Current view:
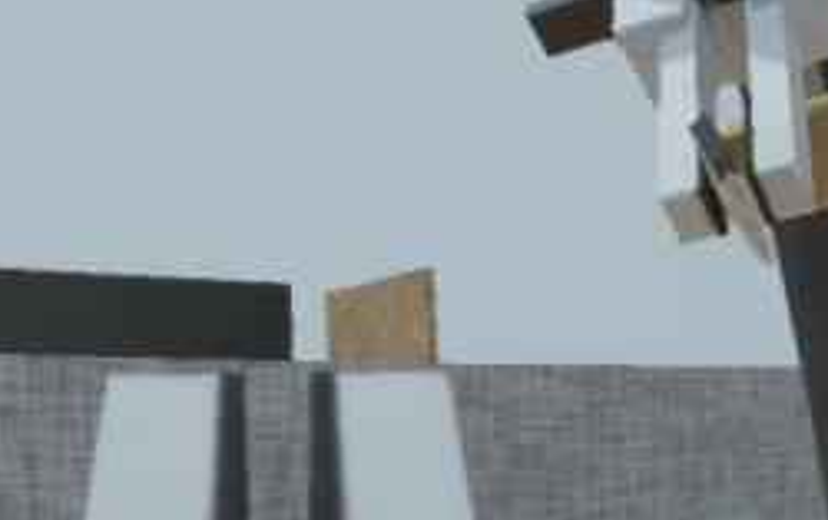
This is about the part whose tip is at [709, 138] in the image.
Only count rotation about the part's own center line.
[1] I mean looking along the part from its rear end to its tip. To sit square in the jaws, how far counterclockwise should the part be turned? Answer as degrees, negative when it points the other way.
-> 19.0
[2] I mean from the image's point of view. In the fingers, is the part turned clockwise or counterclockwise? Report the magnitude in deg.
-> 19.0° counterclockwise
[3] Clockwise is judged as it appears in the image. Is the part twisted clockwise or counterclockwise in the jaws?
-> Counterclockwise
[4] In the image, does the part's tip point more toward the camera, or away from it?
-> Toward
